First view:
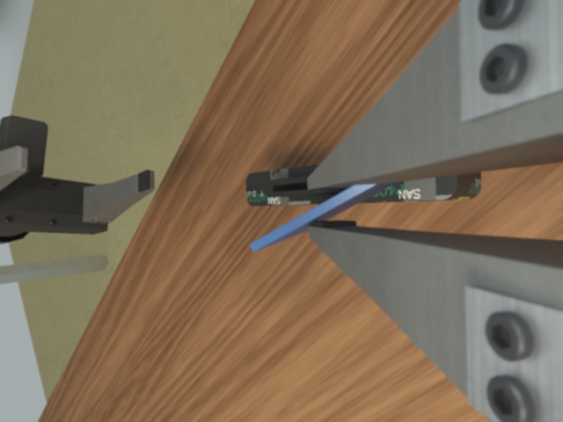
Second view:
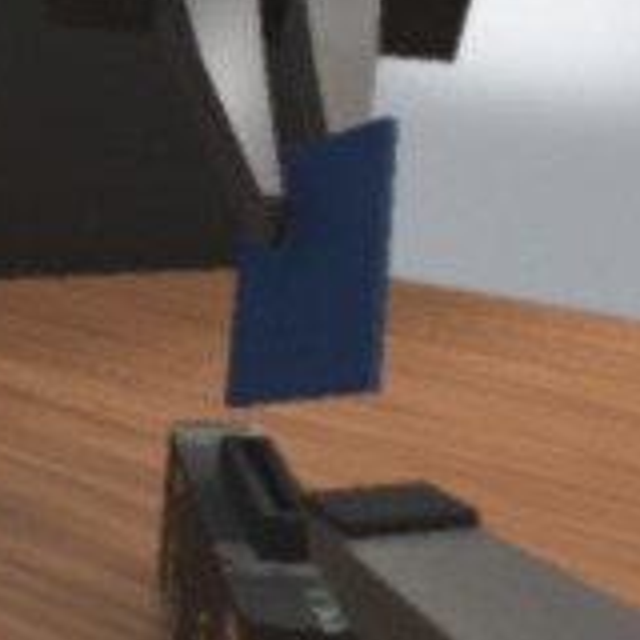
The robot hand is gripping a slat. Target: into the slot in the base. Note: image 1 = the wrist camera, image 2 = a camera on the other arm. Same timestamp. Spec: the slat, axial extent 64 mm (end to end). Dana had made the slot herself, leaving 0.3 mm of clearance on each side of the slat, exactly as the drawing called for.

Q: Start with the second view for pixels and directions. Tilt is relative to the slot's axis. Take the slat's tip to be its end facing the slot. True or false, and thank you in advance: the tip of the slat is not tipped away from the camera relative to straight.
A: True

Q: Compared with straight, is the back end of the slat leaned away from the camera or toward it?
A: Away from the camera

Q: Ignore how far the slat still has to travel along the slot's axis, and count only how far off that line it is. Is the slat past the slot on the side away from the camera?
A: Yes

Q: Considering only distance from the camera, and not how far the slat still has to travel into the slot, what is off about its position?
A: It is too far from the camera

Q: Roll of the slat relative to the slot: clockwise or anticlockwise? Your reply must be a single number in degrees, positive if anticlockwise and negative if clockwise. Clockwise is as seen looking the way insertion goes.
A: 26

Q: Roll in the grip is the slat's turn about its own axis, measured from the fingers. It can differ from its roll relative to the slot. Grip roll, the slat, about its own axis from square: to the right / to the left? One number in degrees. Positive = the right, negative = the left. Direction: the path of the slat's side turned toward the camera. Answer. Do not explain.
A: 27
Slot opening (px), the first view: (306, 185)
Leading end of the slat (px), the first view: (348, 204)
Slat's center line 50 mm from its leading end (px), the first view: (321, 212)
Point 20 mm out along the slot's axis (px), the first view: (283, 184)
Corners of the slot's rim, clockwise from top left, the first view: (272, 185), (345, 178), (345, 186), (272, 191)
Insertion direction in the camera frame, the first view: [0.68, -0.02, 0.73]
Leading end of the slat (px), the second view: (297, 400)
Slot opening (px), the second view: (266, 471)
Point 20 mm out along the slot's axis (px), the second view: (275, 376)
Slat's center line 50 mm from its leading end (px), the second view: (314, 196)
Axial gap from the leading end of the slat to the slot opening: 8.2 mm
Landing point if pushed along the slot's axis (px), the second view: (293, 434)
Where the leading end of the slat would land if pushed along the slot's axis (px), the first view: (357, 204)

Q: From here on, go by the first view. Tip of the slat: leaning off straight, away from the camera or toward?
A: Away

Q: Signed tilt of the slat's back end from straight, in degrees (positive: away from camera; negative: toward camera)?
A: -20°
